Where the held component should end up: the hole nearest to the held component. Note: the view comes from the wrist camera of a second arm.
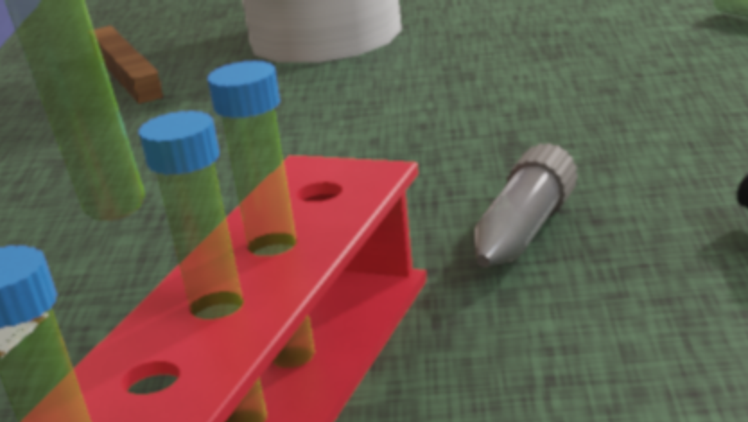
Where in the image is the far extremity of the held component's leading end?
(109, 188)
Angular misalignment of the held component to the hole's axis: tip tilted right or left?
right
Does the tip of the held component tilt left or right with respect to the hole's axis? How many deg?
3° right
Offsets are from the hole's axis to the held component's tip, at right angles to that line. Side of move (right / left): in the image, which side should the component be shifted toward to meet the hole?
Left
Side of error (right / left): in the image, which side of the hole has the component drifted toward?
Right
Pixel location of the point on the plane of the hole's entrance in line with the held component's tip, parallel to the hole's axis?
(159, 364)
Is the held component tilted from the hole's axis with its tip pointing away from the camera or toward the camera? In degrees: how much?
10° away
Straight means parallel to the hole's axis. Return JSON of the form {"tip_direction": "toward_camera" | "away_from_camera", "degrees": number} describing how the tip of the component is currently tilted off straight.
{"tip_direction": "away_from_camera", "degrees": 10}
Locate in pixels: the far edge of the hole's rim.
(146, 362)
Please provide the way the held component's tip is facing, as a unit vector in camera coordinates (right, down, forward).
[0.10, 0.64, 0.76]
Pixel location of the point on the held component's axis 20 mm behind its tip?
(82, 110)
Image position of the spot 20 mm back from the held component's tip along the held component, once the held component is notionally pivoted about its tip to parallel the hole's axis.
(85, 101)
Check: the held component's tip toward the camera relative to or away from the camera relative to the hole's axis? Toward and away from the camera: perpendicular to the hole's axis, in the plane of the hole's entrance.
away
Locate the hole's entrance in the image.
(150, 377)
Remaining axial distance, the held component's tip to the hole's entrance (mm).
37.3 mm
